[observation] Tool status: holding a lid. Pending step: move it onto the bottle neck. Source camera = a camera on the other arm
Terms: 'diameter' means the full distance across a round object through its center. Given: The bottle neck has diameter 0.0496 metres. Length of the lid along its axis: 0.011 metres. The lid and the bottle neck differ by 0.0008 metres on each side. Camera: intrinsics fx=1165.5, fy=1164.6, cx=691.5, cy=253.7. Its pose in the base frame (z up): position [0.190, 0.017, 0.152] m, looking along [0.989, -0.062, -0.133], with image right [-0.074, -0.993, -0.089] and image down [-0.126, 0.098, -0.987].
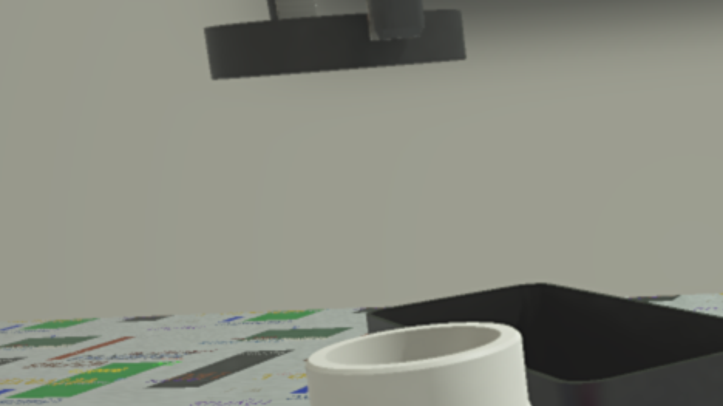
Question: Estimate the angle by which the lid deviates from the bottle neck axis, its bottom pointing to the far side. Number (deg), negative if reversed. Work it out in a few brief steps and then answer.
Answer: If it were straight, the lid would be seen about 93° from end-on
It's seen about 90° from end-on
Its rear end leans 93 - 90 = 3° to the near side, so its bottom points to the far side
=> +3
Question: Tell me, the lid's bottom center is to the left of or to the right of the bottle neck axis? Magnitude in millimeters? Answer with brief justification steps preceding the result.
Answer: Bottom at x=342, y=69, bottle neck at x=414, y=344
Gap along the axis ≈ 64.7 mm
Pushed straight on, it lands at x=378, y=349
Its miss has a component of 36.4 px left
Scale that way ≈ 4.42 px/mm
Offset = 36.4 / 4.42 = 8.2 mm
=> 8.2 mm left
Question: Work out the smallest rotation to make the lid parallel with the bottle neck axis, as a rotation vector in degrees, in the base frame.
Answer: [0, 3, 0]
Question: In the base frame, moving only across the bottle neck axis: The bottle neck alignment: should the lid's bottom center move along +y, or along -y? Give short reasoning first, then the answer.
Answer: Move right ≈ 8.2 mm, along [0.19, -0.98, 0.00]
Move to the far side ≈ 0.4 mm, along [0.98, 0.19, 0.00]
y: 8.2 × -0.98 + 0.4 × 0.19 = -8.0 mm
=> -y
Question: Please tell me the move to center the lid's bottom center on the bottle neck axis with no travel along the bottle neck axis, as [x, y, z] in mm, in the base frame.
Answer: [2.0, -8.0, 0.0]
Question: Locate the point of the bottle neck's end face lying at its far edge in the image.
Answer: x=410, y=327
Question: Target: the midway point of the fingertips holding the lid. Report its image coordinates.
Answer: x=343, y=44
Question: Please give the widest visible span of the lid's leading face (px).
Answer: 255
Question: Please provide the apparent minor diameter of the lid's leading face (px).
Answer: 3
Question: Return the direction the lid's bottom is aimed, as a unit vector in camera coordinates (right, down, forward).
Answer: [0.08, 0.98, 0.18]
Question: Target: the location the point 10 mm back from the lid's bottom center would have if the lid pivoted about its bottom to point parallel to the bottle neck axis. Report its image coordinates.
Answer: x=336, y=24
